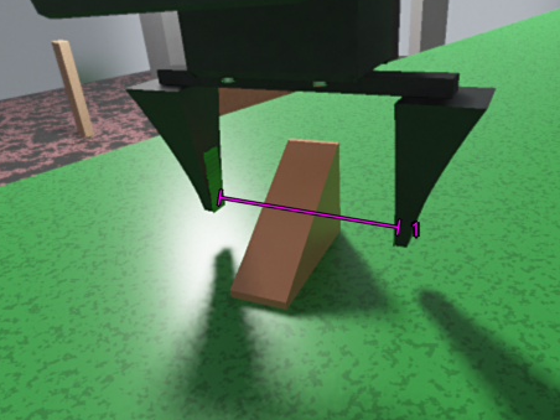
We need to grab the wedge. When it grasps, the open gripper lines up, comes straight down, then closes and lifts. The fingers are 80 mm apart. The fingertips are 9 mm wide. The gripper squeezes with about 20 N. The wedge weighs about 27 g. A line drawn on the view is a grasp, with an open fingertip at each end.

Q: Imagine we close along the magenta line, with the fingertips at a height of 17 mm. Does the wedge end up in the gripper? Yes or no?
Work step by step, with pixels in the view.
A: Open fingertips: (219, 197) and (398, 227)
Way in: clear.
The fingers overlap it by 15 mm from their tips.
Width at the pads: 22 mm
Once gripped, the pads press on it head-on.
Weight: about 27 g
Center of mass: (298, 219), 2 mm horizontally from the middle of where it's gripped
The pads can hold that.
Answer: Yes
